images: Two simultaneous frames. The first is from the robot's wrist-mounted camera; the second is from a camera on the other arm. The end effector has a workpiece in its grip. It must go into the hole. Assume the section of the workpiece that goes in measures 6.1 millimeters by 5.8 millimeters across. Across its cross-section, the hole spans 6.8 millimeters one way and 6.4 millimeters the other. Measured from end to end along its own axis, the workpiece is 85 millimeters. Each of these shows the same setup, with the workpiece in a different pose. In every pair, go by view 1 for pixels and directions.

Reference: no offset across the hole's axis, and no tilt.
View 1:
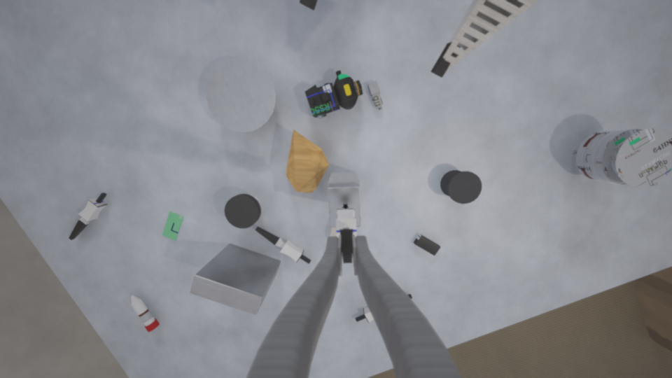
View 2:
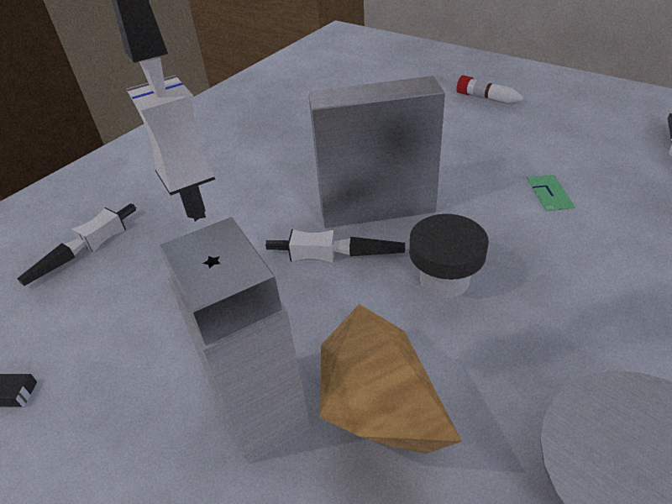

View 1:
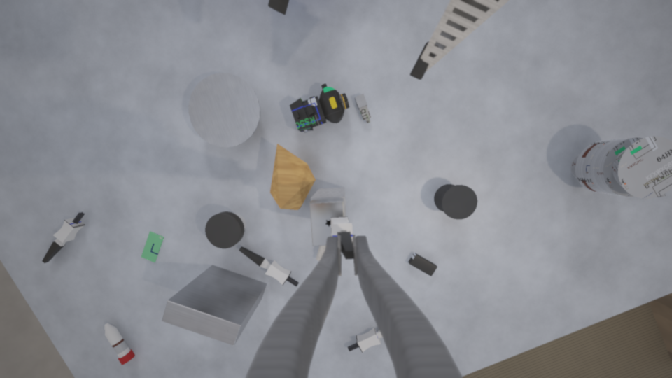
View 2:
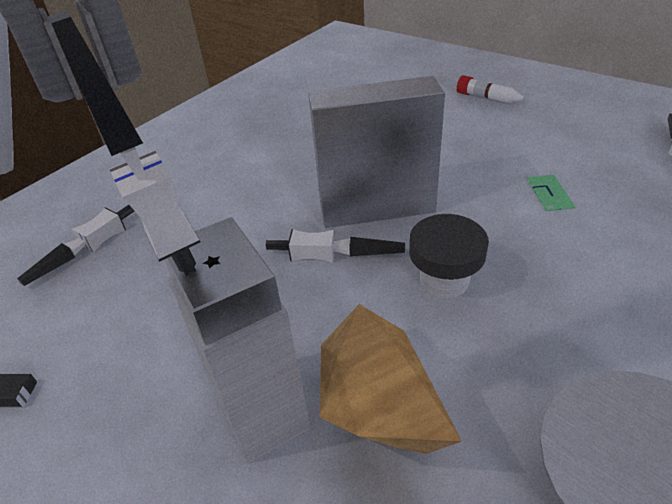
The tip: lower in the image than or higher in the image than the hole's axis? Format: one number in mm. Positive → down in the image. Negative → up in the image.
-0.4
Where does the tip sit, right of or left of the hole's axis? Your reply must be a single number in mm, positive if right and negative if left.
+8.1
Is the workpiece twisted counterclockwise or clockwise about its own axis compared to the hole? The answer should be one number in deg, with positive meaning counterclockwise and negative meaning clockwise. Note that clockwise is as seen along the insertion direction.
-0.9
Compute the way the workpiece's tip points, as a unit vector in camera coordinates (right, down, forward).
[-0.06, -0.06, 1.00]
